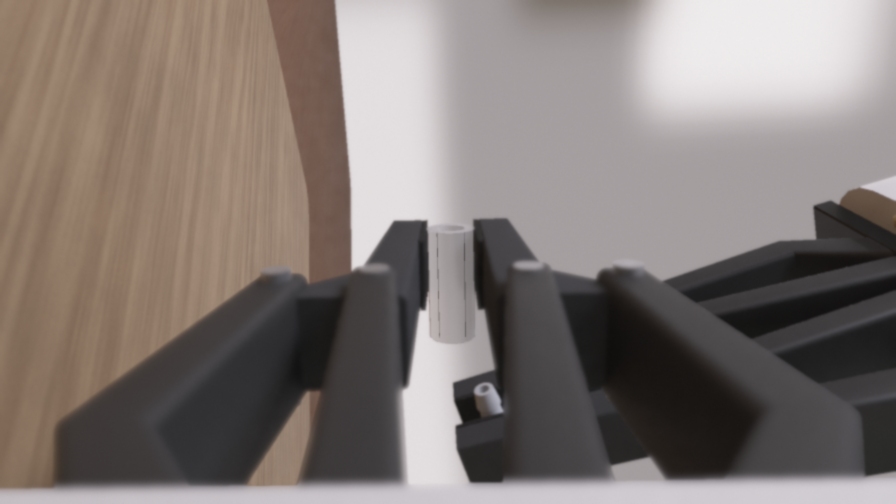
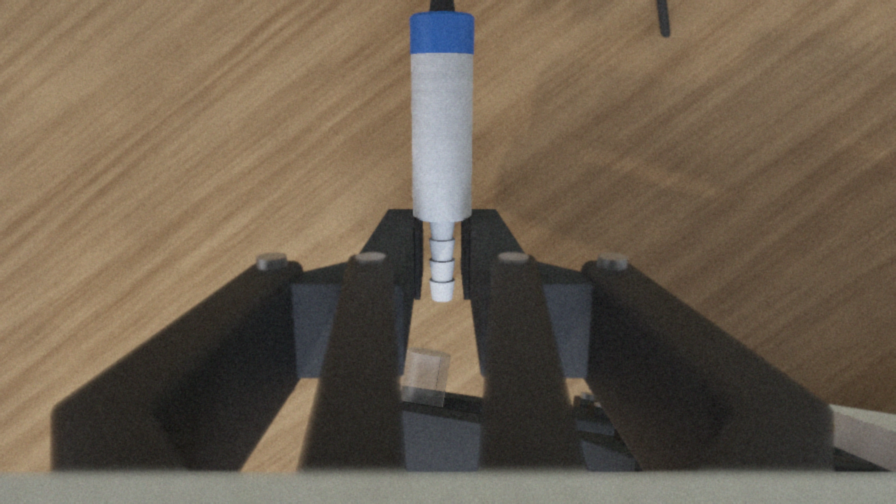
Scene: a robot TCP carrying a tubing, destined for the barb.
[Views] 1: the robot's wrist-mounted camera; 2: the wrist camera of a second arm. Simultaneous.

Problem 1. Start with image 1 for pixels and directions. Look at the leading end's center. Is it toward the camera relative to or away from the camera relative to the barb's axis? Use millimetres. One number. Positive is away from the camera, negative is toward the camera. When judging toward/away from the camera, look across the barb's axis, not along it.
3.6
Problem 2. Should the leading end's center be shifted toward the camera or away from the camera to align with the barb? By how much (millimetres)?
3.6 mm toward
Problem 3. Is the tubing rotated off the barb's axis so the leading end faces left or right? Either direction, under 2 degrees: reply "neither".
left
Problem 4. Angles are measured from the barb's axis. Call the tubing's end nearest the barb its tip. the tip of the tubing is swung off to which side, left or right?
left
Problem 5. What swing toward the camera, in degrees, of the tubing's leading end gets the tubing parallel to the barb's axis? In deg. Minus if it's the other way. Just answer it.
-7
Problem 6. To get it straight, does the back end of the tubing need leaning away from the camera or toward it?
Toward the camera
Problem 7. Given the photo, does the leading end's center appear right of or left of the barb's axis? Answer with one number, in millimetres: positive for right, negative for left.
-2.8
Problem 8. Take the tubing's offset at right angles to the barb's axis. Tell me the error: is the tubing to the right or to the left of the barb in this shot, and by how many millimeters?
To the left, 2.8 millimeters
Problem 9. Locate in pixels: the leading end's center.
(452, 335)
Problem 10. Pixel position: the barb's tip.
(483, 389)
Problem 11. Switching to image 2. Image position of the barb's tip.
(442, 298)
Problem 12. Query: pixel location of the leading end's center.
(429, 351)
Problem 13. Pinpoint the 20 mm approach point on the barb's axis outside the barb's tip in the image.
(442, 376)
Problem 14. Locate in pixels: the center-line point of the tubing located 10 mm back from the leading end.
(422, 391)
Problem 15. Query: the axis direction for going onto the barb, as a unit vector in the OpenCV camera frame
[0.00, -0.97, -0.25]
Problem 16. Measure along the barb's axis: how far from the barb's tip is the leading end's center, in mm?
14.8 mm
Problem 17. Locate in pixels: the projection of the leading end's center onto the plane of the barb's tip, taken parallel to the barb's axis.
(428, 294)
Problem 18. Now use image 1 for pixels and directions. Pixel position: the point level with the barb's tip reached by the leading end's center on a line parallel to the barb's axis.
(470, 384)
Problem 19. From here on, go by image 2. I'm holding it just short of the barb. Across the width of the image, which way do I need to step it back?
To the right.
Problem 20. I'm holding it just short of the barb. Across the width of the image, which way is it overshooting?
To the left.
